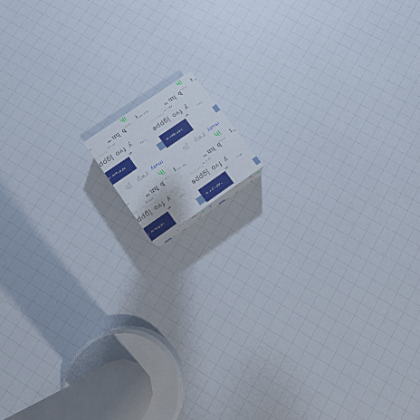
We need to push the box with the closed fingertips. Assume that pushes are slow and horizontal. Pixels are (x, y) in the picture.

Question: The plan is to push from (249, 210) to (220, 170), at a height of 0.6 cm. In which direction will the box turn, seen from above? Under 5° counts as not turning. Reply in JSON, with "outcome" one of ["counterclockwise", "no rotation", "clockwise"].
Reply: {"outcome": "counterclockwise"}
